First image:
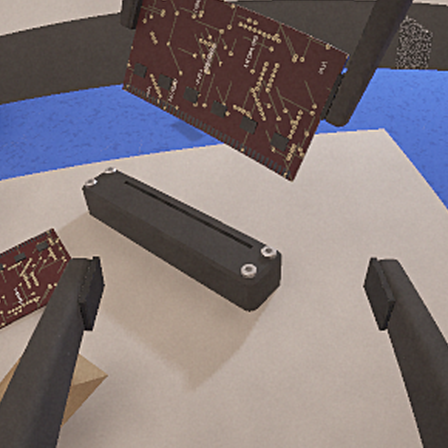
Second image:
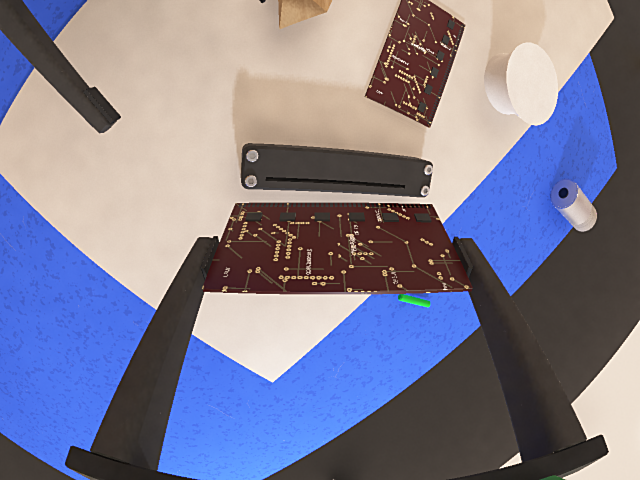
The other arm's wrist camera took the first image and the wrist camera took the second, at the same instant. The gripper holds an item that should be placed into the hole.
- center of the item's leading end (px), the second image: (335, 203)
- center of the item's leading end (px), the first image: (200, 129)

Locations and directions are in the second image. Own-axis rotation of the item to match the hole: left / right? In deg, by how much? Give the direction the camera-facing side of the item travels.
right, 7.7 deg

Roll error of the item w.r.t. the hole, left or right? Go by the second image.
left

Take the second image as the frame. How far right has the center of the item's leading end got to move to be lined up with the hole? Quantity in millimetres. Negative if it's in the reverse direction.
19.0

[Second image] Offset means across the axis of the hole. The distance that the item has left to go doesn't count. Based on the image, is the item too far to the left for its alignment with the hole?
Yes

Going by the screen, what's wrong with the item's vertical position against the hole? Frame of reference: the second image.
It's high
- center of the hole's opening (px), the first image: (181, 210)
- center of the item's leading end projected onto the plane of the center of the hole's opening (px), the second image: (309, 180)
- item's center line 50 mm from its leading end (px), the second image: (339, 284)
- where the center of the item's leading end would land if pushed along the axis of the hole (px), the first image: (210, 225)
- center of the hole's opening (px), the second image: (340, 182)
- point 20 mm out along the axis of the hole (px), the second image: (351, 189)

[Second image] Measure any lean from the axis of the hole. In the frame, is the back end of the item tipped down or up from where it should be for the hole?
down

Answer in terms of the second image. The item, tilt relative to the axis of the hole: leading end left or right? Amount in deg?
right, 14.0 deg

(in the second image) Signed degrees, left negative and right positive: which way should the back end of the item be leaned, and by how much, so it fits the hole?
+14.0°
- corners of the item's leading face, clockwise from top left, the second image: (240, 202), (427, 203), (427, 206), (240, 205)
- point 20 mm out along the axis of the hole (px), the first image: (176, 178)
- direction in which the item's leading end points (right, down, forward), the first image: [-0.28, 0.73, 0.63]

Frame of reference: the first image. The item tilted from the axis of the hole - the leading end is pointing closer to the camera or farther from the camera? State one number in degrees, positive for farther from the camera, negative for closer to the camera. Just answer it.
-2.3

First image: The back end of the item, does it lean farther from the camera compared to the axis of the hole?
yes

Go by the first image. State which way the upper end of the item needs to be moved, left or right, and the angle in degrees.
Left, 20.9 degrees

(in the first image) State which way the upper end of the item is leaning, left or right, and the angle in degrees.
Right, 20.9 degrees
